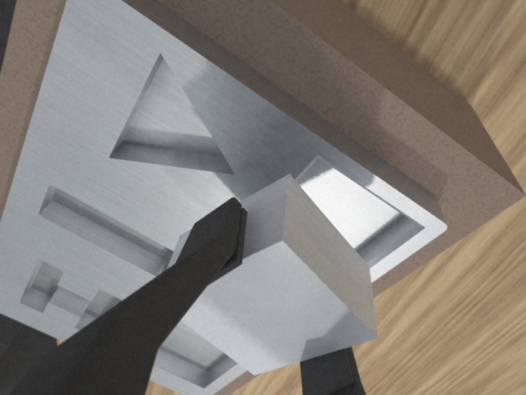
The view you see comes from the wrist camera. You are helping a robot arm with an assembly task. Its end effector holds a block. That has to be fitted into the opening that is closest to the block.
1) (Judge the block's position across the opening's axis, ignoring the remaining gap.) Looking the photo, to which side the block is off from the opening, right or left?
Left
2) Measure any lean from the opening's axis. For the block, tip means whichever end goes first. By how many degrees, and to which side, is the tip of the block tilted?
2° to the left
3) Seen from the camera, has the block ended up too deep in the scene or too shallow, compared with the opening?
Too shallow
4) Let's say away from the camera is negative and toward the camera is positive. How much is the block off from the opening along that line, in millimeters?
+12.2 mm
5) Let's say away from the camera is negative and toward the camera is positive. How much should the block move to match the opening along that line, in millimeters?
-12.2 mm
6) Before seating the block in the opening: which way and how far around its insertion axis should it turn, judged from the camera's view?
counterclockwise 18°
